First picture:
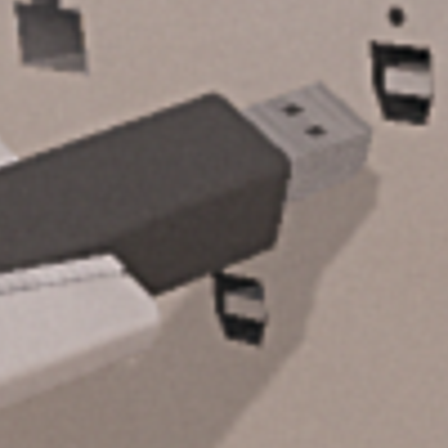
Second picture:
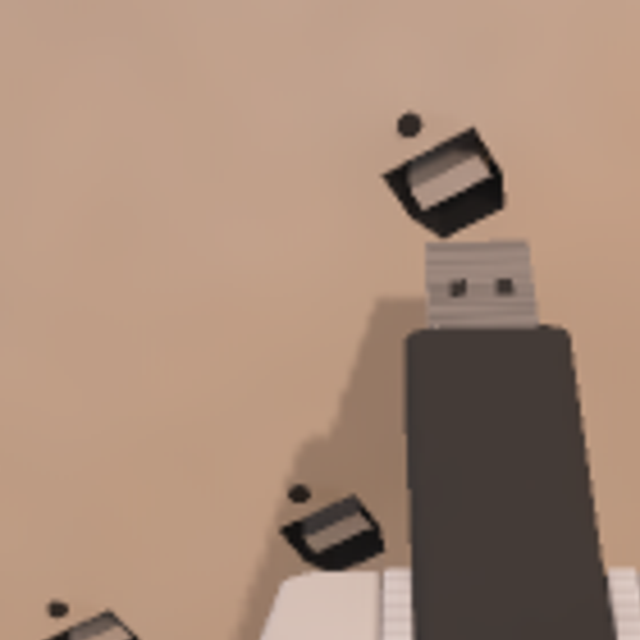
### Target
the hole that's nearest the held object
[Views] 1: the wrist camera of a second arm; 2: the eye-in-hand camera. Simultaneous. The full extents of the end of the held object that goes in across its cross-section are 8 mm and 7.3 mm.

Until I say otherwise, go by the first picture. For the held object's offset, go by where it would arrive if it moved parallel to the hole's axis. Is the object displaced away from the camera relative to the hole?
Yes
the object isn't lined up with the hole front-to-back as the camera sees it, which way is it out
back, away from the camera
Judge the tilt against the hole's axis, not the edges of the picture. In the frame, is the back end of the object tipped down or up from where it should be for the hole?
down
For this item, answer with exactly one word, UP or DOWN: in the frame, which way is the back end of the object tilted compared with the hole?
DOWN
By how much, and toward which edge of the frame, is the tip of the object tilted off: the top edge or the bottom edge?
6° toward the top edge
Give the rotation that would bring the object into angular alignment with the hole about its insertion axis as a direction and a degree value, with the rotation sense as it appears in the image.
anticlockwise 30 deg
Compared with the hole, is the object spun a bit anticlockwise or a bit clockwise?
clockwise
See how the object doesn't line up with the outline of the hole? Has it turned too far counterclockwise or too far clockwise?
clockwise
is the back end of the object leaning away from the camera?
yes
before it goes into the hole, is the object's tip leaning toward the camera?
yes
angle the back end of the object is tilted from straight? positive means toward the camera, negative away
-6°
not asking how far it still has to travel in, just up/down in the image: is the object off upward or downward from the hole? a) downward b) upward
a
